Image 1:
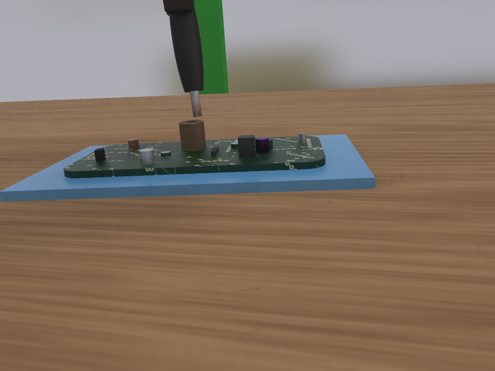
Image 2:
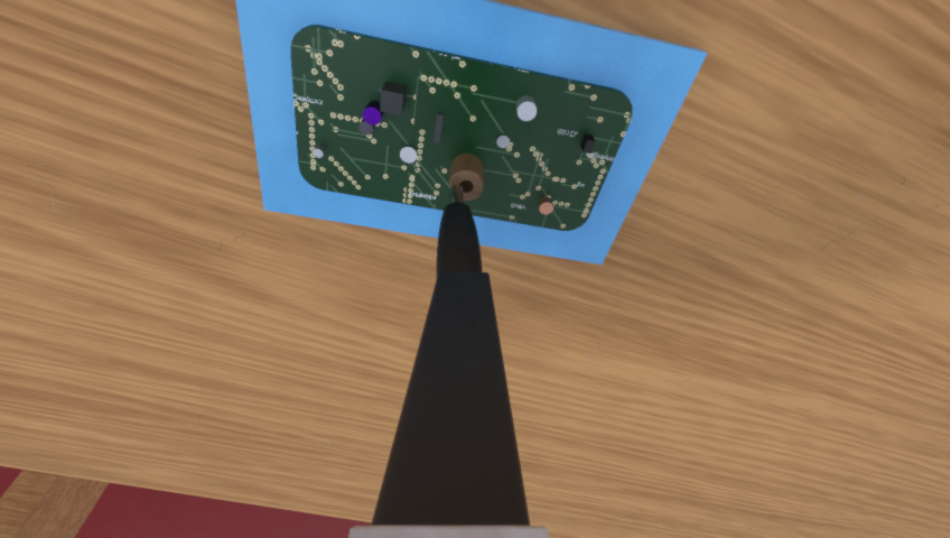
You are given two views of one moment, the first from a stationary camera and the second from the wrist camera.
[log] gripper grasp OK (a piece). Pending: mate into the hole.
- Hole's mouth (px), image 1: (191, 121)
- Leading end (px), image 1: (197, 116)
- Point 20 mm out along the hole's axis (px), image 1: (187, 78)
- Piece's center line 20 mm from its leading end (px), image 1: (191, 73)
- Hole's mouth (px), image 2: (466, 186)
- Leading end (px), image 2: (456, 189)
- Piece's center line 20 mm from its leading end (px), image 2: (457, 229)
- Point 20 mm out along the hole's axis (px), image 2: (464, 218)
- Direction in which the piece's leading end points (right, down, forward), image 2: [-0.05, -0.75, 0.66]
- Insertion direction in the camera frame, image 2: [0.00, -0.65, 0.76]
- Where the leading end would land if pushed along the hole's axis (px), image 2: (456, 186)
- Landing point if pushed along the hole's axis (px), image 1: (198, 121)

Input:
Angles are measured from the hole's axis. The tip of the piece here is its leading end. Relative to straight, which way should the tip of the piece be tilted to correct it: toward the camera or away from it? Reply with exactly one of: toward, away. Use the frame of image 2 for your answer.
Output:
away

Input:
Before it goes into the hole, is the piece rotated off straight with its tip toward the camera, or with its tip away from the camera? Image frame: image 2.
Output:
It's rotated with its tip toward the camera.

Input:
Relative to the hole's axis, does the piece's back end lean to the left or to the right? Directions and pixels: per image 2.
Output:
Right

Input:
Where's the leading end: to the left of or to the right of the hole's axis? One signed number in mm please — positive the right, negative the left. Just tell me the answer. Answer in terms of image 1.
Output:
+3.3
